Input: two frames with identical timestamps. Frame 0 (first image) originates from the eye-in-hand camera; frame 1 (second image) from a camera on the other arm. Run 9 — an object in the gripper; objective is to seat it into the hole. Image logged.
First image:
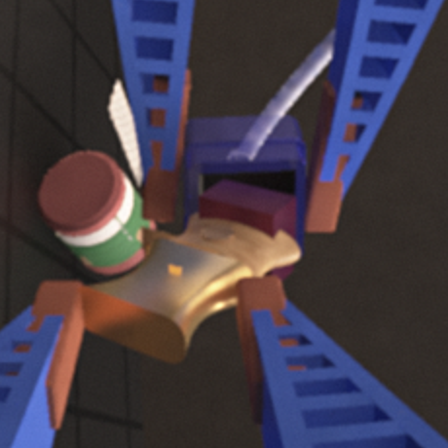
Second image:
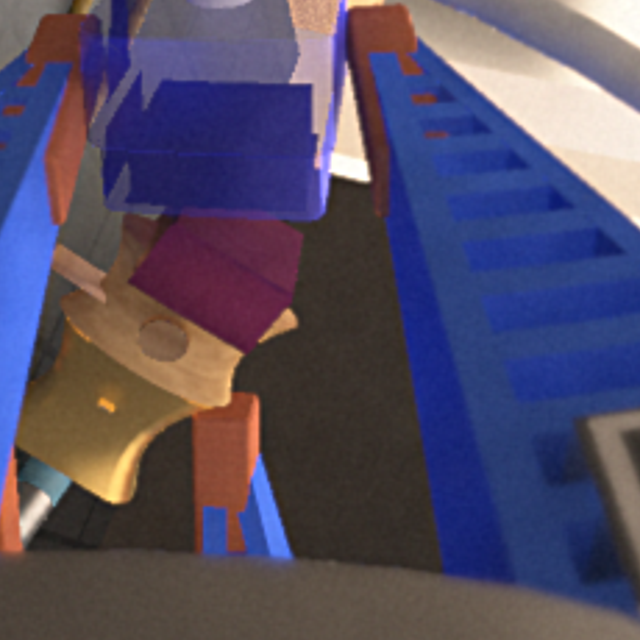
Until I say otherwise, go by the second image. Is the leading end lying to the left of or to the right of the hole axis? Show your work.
Leading end at (243, 229), hole at (226, 168)
Gap along the axis ≈ 8.1 mm
Pushed straight in, it lands at (241, 175)
Its miss has a component of 14.7 px to the right
Scale that way ≈ 7.78 px/mm
Offset = 14.7 / 7.78 = 1.9 mm
=> Right

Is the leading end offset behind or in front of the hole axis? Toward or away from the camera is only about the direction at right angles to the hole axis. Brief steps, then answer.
The second image: leading end at (243, 229), hole at (226, 168)
The first image: leading end at (260, 223), hole at (247, 213)
Let g be the gap along the axis, d the offset away from the second image's camera, and s the offset to the right in the second image
s ≈ 1.9 mm
In the second image it looks 8.3 mm out along the axis: 0.89 g - 0.45 d = 8.3
In the first image it looks 2.6 mm out along the axis: 0.5 g + 0.83 d + 0.26 s = 2.6
Solving: g = 8.1 mm, d = -2.4 mm
=> In front

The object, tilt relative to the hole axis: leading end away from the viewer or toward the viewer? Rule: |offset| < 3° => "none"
none

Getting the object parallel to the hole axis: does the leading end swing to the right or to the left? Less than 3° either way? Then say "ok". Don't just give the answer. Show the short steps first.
Leading end at (243, 229)
30 mm back along its center line: (126, 374)
If it were straight, that would be at (250, 404)
The difference has a component of 122.4 px to the left
At about 7.17 px/mm, that's 122.4 / 7.17 = 17.1 mm
Its tail end leans asin(17.1 / 30) = 35° that way, so its leading end points to the right
=> Left
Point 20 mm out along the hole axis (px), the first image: (255, 259)
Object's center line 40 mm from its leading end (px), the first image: (155, 303)
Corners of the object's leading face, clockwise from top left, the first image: (227, 180), (296, 196), (293, 266), (227, 247)
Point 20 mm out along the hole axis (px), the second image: (231, 294)
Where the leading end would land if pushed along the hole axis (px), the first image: (257, 206)
